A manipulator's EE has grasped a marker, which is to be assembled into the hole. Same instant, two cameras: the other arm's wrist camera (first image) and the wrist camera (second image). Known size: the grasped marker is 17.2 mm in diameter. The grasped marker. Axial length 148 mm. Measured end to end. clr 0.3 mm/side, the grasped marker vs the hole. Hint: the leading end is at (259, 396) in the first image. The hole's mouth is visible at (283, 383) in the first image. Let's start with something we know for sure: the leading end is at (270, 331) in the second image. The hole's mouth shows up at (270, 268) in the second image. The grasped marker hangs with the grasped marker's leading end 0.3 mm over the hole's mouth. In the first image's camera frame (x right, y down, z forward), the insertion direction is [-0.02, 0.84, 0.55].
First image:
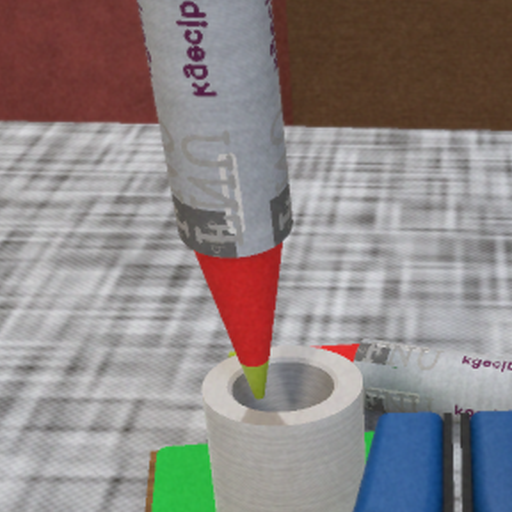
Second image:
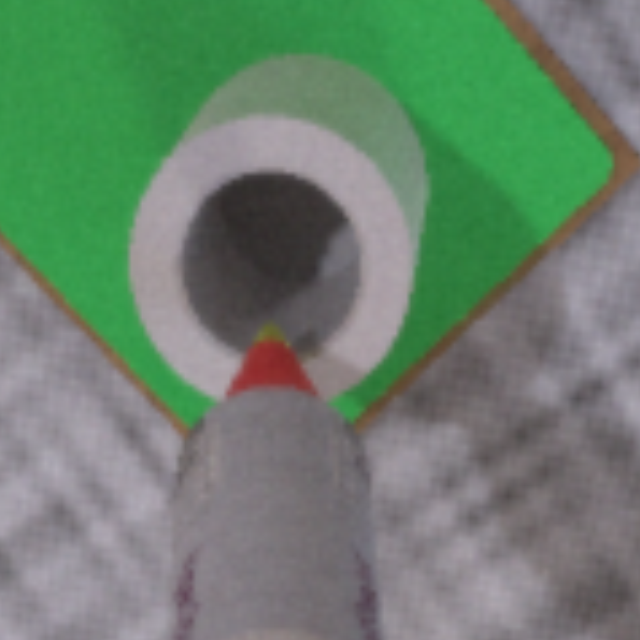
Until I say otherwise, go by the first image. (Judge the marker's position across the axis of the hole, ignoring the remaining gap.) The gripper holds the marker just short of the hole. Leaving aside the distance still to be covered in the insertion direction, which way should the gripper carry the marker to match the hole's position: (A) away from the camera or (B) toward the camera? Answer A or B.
A
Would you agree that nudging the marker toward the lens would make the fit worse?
Yes
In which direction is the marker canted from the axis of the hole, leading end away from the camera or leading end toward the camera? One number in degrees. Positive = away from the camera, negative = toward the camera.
10
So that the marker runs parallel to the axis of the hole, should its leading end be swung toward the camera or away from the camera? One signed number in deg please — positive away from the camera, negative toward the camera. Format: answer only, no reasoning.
-10
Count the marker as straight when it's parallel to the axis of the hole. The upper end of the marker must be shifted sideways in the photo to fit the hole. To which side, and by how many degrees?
Right, 2°
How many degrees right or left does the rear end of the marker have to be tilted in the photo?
2° right.
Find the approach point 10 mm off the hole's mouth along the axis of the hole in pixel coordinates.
(279, 332)
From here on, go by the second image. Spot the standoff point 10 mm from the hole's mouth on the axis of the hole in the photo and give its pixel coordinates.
(261, 291)
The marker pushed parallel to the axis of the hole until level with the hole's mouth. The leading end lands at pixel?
(270, 330)
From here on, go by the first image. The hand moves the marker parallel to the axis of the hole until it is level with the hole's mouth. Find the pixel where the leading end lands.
(259, 397)
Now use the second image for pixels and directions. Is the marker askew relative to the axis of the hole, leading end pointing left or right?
left
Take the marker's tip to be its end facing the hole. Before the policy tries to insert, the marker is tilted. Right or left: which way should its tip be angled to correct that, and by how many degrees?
Right, 5 degrees
